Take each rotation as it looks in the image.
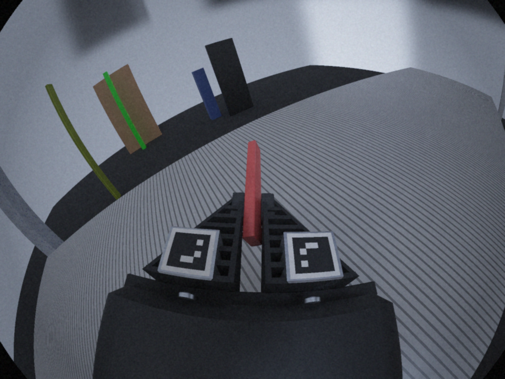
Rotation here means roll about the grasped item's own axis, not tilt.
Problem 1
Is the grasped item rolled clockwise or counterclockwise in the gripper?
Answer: counterclockwise

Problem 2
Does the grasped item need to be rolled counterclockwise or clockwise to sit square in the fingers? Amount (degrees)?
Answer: 23.1° clockwise

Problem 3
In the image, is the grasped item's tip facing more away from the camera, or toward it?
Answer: away
